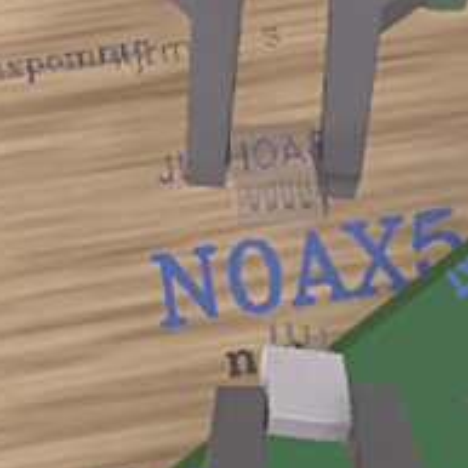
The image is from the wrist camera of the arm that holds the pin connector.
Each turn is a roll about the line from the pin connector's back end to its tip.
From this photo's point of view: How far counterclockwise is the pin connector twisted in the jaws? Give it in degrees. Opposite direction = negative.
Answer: -10.9

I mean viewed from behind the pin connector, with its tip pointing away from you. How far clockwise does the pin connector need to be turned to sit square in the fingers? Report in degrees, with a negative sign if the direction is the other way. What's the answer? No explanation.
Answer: -10.9

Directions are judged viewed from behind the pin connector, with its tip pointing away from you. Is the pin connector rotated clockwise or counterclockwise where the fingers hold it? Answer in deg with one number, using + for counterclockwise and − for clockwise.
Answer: -10.9

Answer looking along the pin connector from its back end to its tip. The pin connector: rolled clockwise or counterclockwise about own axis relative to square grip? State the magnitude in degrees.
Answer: Clockwise, 10.9 degrees
